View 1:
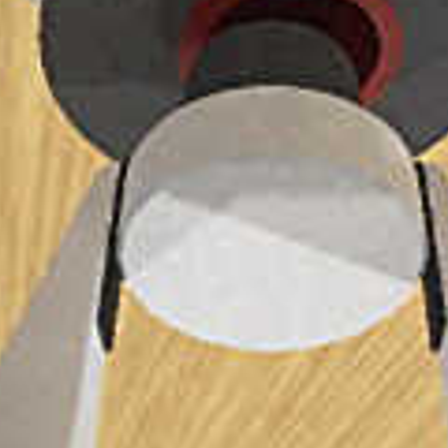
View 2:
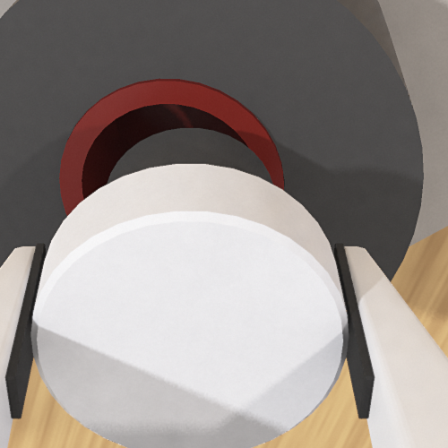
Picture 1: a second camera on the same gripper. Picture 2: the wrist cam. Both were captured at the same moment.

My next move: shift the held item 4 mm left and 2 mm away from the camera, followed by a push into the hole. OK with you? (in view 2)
Not yet. Tilt the held item's rear end 6° left and 4° towards the camera, pivoting on its leading end. Then make that move, and push it straight in.

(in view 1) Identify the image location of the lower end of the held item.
[271, 90]

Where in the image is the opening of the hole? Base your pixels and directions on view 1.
[291, 57]

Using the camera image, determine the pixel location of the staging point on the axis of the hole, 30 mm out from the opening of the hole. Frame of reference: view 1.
[308, 178]

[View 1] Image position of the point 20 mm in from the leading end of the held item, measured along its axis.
[271, 166]

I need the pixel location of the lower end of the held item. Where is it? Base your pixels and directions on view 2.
[189, 205]

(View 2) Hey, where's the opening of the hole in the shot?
[170, 189]

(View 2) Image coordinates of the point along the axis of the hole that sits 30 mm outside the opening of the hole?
[152, 267]

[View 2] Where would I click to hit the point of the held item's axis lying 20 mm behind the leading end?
[189, 267]

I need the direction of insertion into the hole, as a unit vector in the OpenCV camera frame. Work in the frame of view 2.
[0.09, -0.51, 0.86]

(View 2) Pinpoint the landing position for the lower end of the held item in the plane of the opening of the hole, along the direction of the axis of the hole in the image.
[193, 186]

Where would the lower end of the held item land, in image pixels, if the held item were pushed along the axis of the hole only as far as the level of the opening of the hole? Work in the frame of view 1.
[268, 61]

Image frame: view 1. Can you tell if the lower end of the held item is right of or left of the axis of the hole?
left
